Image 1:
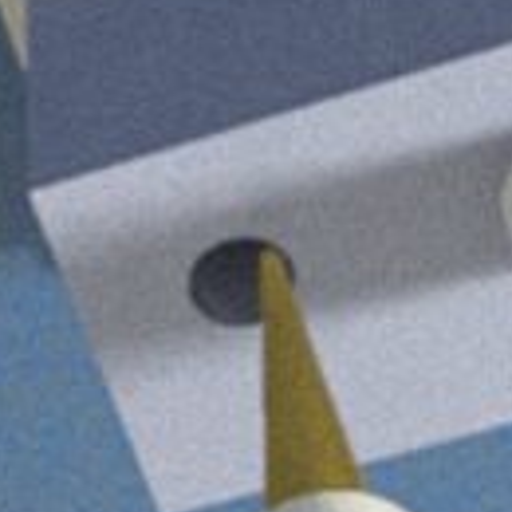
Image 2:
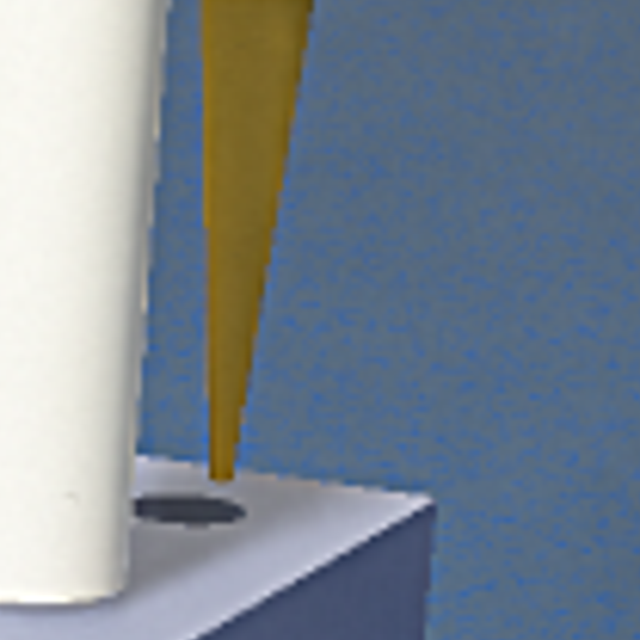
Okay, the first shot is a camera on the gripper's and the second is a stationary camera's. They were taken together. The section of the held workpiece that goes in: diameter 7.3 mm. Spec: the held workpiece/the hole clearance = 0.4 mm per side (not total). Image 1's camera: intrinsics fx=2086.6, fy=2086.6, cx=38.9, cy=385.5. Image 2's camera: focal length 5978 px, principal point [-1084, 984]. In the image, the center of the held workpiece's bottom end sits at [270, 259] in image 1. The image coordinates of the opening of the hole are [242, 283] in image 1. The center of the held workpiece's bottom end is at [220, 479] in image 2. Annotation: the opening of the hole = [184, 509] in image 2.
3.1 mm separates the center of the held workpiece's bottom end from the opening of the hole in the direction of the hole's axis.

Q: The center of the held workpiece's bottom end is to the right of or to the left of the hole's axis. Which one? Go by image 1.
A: Right

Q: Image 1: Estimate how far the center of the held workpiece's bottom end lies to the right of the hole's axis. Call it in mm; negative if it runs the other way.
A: 2.3

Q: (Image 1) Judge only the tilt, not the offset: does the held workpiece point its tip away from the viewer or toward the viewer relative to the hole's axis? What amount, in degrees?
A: 0.0°

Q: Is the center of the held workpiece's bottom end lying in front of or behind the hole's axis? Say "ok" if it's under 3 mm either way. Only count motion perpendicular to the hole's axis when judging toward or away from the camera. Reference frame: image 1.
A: In front

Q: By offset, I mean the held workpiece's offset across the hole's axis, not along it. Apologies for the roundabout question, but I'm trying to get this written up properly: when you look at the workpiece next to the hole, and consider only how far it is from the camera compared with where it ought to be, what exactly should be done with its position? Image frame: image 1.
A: Move it farther from the camera
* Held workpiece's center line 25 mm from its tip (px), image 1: [311, 477]
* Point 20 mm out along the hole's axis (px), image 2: [206, 209]
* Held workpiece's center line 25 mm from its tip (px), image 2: [249, 97]
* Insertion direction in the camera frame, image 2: [0.00, 0.95, 0.32]
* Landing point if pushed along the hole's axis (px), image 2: [217, 525]
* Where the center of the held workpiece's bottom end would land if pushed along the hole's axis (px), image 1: [265, 236]

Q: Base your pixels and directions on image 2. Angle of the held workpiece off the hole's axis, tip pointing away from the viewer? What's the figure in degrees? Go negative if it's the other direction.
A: 0.0
